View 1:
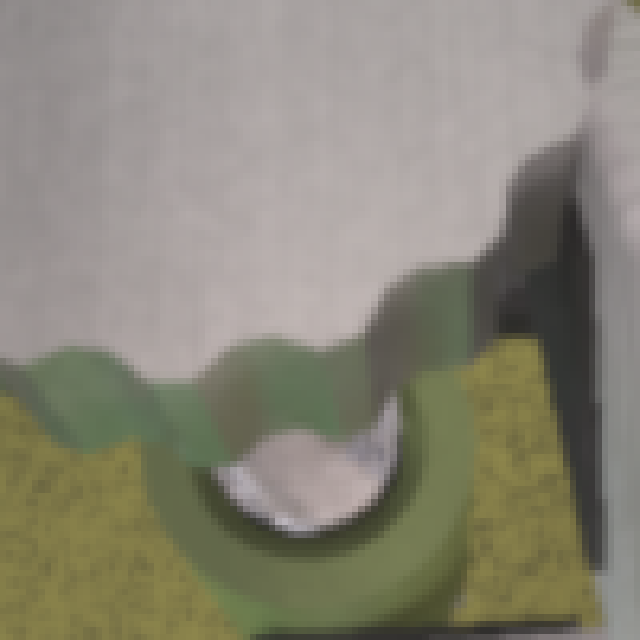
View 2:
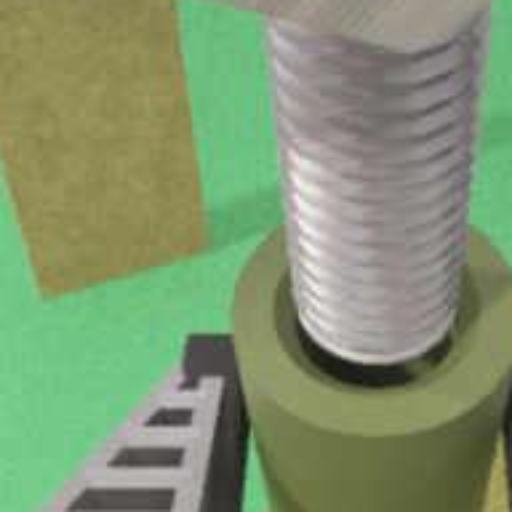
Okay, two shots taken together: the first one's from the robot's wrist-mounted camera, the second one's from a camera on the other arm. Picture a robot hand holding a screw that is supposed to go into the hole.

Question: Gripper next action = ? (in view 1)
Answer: It's lined up and straight, so slide it straight in.
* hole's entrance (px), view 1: (306, 444)
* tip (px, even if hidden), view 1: (305, 440)
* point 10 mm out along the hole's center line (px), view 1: (298, 415)
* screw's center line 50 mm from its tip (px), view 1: (248, 244)
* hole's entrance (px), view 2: (376, 306)
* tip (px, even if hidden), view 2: (376, 298)
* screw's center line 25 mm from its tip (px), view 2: (377, 108)
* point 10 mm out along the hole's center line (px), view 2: (376, 242)
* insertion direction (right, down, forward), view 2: [0.01, 0.52, 0.86]
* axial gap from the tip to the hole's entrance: 1.3 mm
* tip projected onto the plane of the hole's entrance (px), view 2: (376, 306)
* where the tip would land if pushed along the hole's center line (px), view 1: (306, 444)
